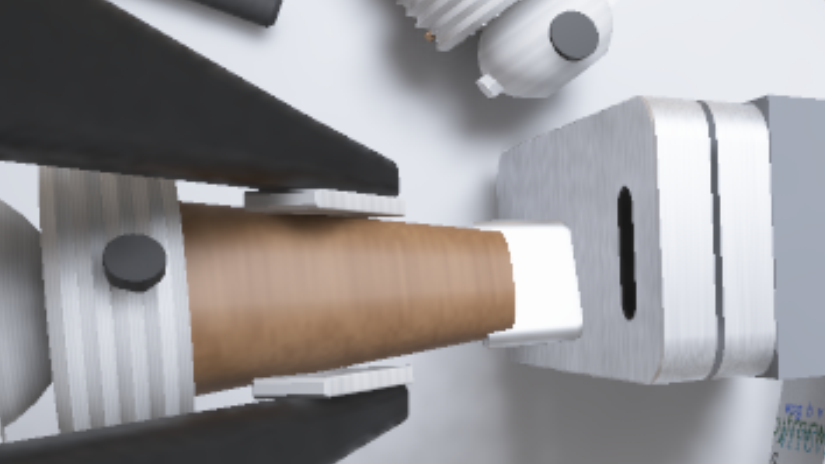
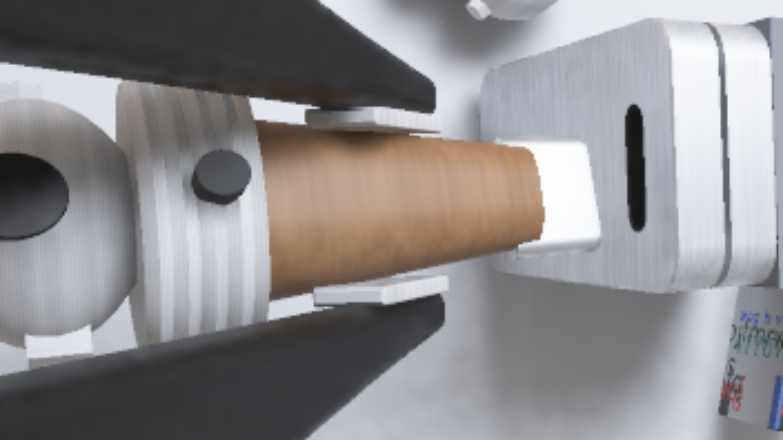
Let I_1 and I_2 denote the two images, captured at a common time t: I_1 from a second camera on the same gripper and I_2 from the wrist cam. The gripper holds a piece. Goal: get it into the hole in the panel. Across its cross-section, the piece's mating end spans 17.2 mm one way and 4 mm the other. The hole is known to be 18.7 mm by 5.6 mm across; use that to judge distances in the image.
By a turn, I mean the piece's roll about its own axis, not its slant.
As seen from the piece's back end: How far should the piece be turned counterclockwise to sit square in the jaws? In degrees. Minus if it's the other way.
-14
